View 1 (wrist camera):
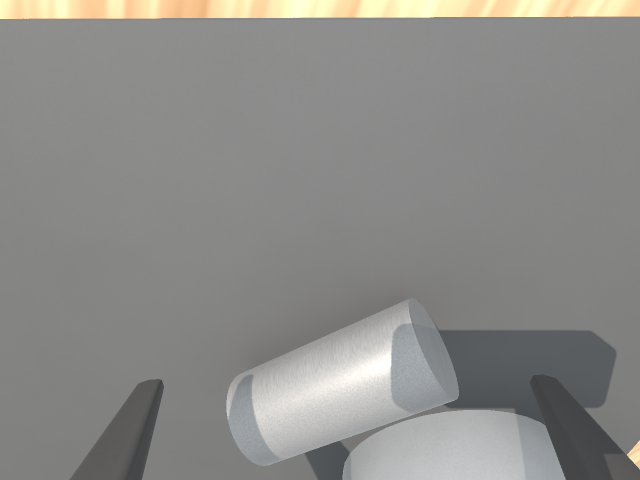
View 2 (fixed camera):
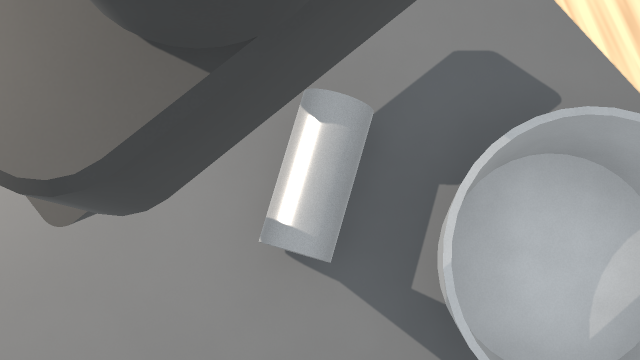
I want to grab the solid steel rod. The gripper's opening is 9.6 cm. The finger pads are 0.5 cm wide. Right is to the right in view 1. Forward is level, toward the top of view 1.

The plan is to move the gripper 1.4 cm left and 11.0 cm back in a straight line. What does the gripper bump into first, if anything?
The pan
